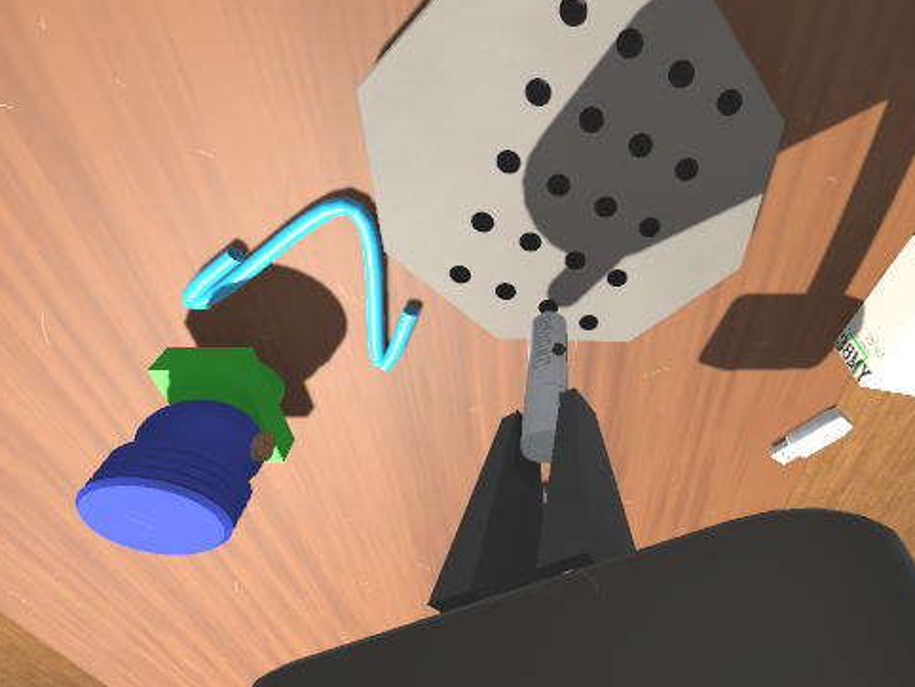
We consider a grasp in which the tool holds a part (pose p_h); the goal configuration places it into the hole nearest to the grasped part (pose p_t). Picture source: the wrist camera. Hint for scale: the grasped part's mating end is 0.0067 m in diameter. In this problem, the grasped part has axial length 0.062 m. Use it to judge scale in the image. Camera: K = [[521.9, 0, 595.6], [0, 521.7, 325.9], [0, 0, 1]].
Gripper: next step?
It's lined up and straight, so slide it straight in.

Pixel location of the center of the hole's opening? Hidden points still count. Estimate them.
(548,307)

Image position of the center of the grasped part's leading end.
(548,316)

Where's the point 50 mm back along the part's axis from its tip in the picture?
(546,416)

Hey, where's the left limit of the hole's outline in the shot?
(538,307)

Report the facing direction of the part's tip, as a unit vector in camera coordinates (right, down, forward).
[-0.06, -0.62, 0.78]

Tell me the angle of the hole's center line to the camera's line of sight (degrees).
36 deg

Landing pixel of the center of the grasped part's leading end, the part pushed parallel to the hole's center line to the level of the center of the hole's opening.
(548,307)

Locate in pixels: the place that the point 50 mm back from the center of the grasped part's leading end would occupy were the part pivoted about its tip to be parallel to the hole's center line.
(546,416)
